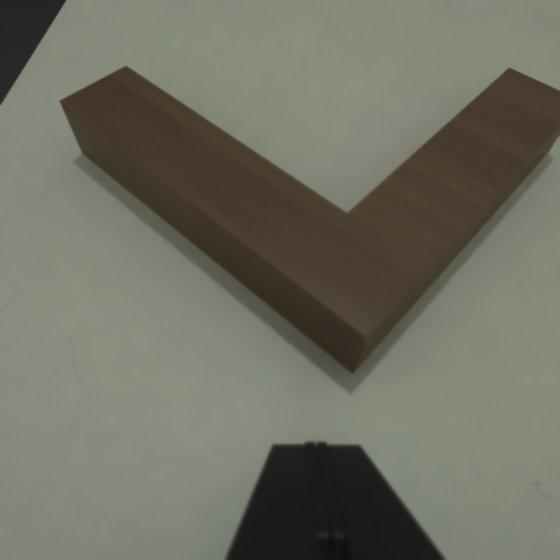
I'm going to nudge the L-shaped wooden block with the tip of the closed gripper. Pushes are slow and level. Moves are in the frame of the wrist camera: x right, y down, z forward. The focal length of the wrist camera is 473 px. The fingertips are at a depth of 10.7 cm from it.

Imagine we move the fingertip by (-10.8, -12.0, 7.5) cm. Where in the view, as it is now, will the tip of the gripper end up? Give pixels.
(20, 74)

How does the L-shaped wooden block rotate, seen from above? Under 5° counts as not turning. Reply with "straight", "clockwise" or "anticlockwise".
straight
